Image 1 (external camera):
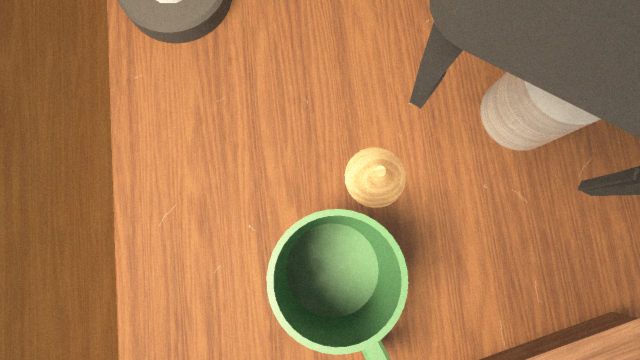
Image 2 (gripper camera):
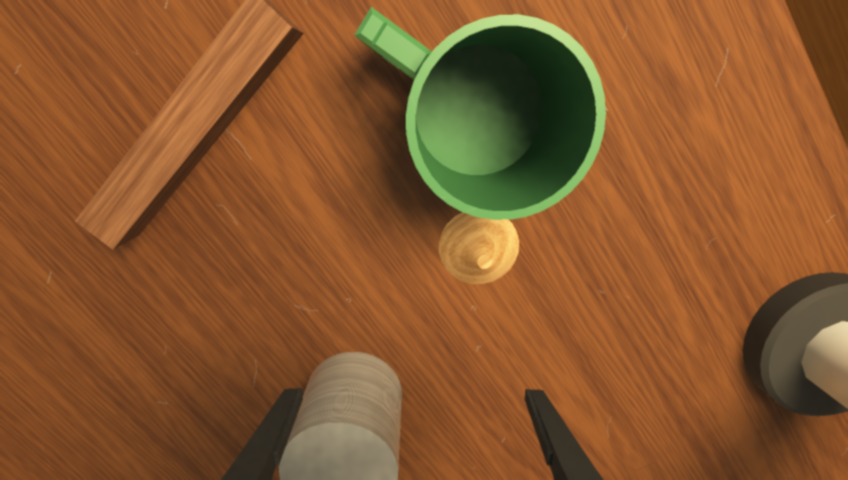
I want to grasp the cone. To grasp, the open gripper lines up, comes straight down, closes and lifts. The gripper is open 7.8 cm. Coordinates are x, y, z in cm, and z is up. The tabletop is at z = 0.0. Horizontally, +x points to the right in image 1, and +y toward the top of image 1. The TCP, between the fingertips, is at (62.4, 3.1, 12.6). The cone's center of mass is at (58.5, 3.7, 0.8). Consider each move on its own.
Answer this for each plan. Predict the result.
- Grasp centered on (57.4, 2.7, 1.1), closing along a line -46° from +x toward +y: A finger catches its edge, and pushes it aside.
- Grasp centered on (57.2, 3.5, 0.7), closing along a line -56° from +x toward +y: It slips out as the fingers close.
